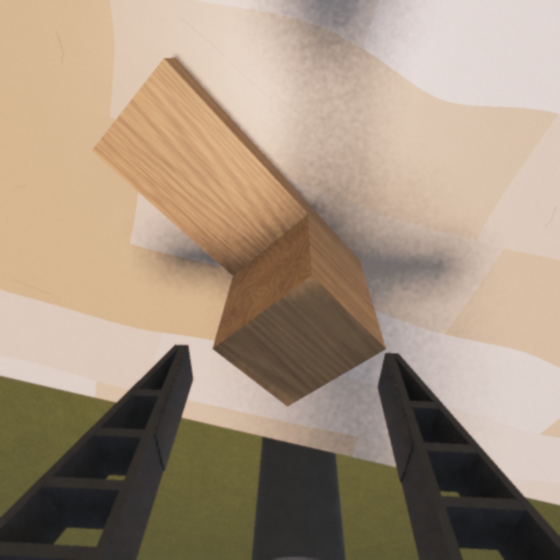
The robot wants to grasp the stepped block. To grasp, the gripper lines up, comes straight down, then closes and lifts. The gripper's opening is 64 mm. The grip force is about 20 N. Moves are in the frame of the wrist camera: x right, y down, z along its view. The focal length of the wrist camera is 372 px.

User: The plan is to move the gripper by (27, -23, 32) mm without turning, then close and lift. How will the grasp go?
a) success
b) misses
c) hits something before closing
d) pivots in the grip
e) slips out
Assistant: c

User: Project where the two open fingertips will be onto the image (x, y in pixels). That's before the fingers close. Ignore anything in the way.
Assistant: (272, 290) and (424, 296)

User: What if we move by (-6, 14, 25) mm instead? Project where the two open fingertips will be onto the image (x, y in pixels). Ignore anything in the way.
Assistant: (189, 382) and (348, 389)

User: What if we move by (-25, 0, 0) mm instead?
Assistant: (118, 362) and (306, 370)

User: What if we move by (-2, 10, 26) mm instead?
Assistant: (201, 372) and (358, 379)

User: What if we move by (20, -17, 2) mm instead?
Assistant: (251, 312) and (438, 319)
